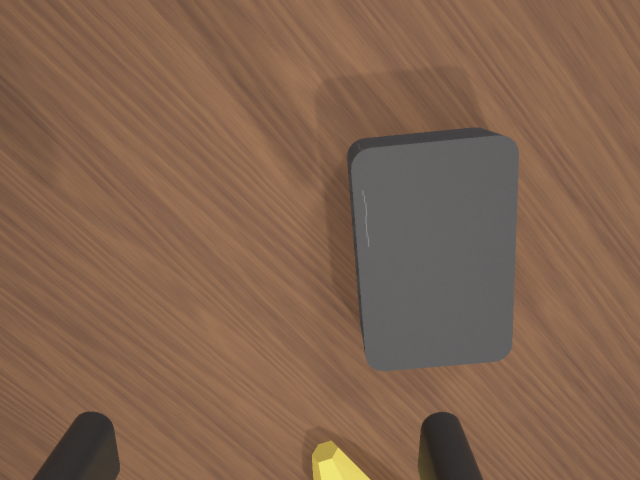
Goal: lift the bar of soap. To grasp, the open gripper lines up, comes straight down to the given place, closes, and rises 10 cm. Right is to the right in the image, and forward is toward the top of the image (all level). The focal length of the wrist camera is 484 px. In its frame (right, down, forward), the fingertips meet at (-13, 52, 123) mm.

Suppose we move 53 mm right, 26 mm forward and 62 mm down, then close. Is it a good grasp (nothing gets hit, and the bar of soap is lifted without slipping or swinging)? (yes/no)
yes

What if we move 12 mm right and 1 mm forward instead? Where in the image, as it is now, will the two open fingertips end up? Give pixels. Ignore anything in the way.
(164, 438) and (464, 439)

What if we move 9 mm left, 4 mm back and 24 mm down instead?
(123, 398) and (373, 398)
